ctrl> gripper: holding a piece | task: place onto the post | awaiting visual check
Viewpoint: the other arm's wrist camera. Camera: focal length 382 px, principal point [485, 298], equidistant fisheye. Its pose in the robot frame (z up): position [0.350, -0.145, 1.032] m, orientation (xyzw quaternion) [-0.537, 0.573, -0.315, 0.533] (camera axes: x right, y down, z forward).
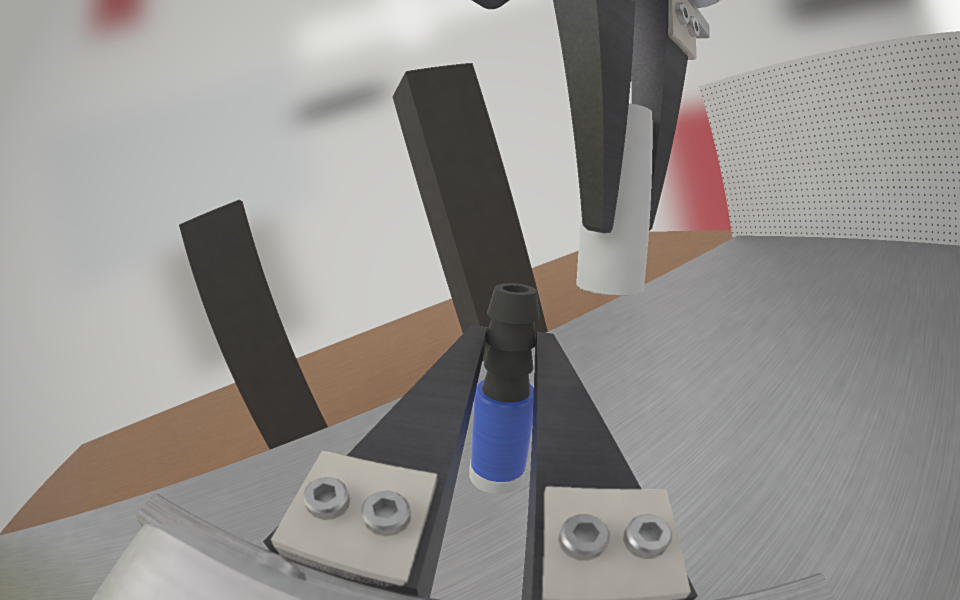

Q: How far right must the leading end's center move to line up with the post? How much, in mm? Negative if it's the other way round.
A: -22
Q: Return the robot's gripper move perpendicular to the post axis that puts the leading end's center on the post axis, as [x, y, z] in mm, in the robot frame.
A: [2.8, 20.5, 7.3]
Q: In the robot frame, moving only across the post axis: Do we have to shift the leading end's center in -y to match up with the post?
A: no
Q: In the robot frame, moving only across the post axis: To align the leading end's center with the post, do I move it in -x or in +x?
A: +x
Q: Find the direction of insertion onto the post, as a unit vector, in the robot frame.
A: [0.00, 0.33, -0.94]
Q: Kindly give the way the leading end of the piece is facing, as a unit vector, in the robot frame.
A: [-0.03, 0.28, -0.96]
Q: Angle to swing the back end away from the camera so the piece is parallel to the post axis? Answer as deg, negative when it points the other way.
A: -1
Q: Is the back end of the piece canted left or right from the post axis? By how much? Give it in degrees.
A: left, 3°
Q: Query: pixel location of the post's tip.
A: [515, 288]
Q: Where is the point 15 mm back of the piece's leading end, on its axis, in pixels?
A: [614, 221]
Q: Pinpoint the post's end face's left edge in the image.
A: [495, 286]
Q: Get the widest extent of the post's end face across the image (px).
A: 42 px
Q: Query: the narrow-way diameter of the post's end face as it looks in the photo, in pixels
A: 11 px
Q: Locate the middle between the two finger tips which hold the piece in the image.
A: [620, 231]
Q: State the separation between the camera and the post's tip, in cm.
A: 9.1 cm
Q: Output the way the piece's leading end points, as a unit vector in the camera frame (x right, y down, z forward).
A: [-0.01, 0.97, 0.26]
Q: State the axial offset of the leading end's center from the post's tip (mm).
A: 3 mm
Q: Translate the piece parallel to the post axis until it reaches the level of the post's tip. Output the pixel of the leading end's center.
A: [607, 301]
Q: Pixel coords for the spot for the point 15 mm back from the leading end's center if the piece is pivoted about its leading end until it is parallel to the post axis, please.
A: [618, 222]
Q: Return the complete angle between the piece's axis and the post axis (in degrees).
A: 3°
